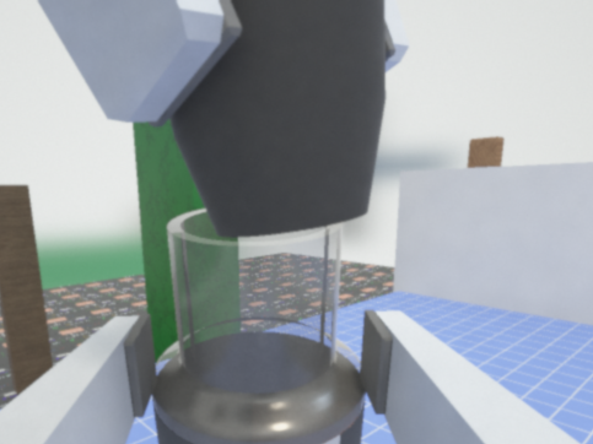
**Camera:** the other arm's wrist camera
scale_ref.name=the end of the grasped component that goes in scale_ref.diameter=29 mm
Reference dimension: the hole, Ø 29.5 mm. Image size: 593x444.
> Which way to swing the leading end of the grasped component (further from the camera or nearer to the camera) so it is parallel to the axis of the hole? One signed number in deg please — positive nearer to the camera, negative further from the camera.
-7

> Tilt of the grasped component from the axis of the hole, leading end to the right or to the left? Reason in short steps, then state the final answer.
Leading end at (290, 221)
20 mm back along its center line: (271, 75)
If it were straight, that would be at (292, 70)
The difference has a component of 20.9 px to the left
At about 7.54 px/mm, that's 20.9 / 7.54 = 2.8 mm
Its tail end leans asin(2.8 / 20) = 8° that way, so its leading end points to the right
=> Right

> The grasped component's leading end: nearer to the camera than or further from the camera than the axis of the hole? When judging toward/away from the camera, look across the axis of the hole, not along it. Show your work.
Leading end at (290, 221), hole at (254, 221)
Gap along the axis ≈ 5.1 mm
Pushed straight in, it lands at (290, 254)
Its miss has a component of 33.2 px nearer to the camera
Scale that way ≈ 1.52 px/mm
Offset = 33.2 / 1.52 = 21.8 mm
=> Nearer

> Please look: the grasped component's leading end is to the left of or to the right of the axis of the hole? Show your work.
Leading end at (290, 221), hole at (254, 221)
Gap along the axis ≈ 5.1 mm
Pushed straight in, it lands at (290, 254)
Its miss has a component of 34.9 px to the right
Scale that way ≈ 5.69 px/mm
Offset = 34.9 / 5.69 = 6.1 mm
=> Right

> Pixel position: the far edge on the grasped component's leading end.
(288, 214)

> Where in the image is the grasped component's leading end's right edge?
(366, 209)

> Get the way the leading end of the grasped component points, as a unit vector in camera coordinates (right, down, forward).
[0.16, 0.95, 0.26]

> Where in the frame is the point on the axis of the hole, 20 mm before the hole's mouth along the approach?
(252, 112)

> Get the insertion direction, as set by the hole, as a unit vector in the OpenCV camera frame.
[0.03, 0.92, 0.39]
